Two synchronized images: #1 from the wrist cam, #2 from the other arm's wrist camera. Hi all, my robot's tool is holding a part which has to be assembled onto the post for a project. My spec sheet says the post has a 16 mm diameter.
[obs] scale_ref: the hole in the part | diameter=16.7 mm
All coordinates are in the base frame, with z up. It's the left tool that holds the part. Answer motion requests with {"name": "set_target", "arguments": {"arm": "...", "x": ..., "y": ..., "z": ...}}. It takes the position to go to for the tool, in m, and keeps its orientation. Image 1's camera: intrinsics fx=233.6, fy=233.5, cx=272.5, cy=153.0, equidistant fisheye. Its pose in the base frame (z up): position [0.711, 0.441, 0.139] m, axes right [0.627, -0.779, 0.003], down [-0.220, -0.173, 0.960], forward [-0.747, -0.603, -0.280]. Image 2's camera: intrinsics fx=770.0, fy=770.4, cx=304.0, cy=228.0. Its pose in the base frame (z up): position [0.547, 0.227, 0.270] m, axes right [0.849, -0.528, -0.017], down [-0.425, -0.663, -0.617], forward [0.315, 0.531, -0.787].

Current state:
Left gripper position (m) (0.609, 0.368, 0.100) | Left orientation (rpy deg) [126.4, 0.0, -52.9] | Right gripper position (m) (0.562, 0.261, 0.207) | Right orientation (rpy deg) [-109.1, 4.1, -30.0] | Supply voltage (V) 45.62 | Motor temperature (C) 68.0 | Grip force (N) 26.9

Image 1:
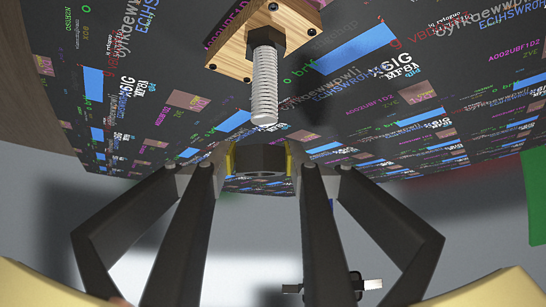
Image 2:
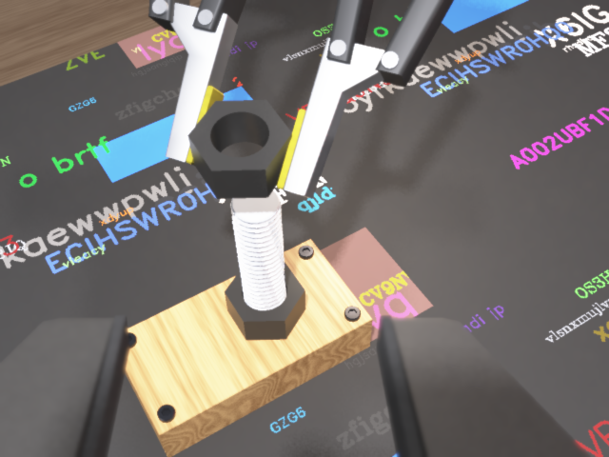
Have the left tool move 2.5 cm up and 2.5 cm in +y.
{"name": "set_target", "arguments": {"arm": "left", "x": 0.609, "y": 0.393, "z": 0.125}}
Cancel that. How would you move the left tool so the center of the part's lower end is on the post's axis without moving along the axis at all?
{"name": "set_target", "arguments": {"arm": "left", "x": 0.611, "y": 0.366, "z": 0.100}}
